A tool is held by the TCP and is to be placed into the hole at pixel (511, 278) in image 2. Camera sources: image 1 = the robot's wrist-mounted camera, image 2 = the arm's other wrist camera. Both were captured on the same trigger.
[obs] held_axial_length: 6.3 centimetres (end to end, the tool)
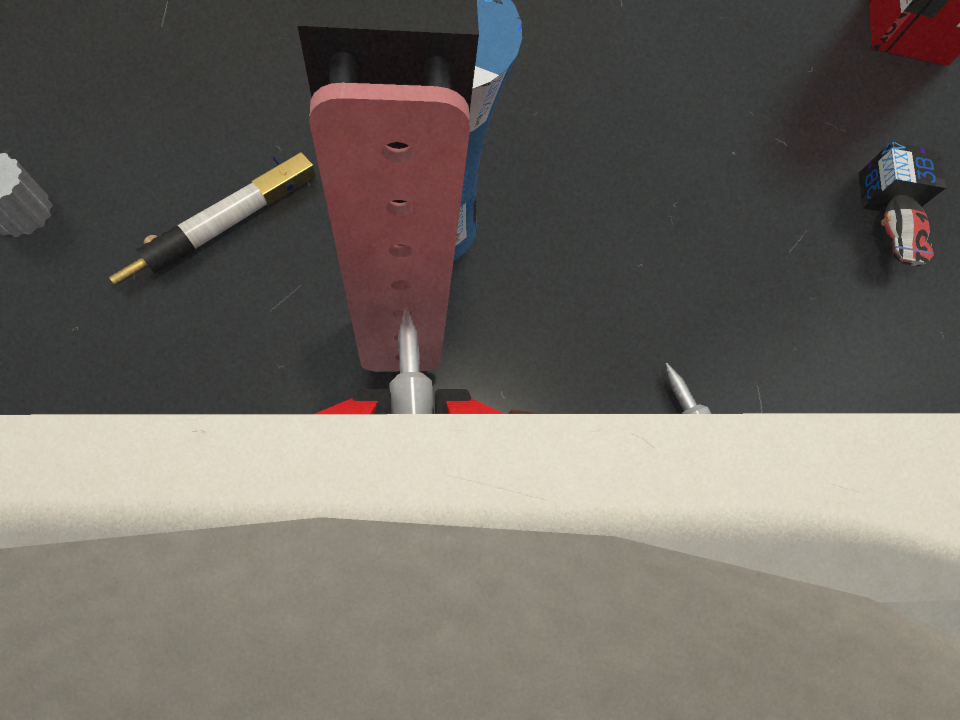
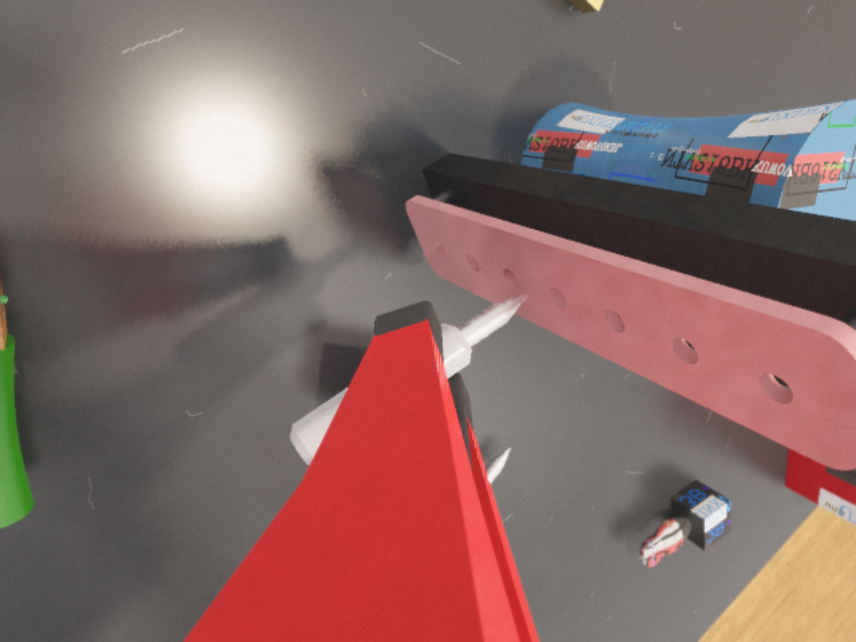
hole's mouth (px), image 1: (402, 313)
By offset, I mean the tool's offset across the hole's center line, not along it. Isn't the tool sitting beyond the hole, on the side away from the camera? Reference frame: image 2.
No
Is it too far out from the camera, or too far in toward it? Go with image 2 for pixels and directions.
Too far in toward the camera, 6 mm.
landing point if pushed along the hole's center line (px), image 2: (532, 290)
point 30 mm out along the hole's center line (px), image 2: (413, 344)
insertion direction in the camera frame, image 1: [-0.05, -0.93, 0.35]
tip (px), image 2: (527, 294)
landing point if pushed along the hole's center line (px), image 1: (406, 301)
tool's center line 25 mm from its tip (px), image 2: (441, 353)
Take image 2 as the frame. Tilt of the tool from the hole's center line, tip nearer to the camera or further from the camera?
nearer
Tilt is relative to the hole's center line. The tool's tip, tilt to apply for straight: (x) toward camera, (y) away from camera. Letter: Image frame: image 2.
y
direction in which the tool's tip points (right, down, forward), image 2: [0.82, -0.54, 0.20]
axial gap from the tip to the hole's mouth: 2 mm
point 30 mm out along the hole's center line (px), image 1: (403, 415)
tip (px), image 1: (406, 307)
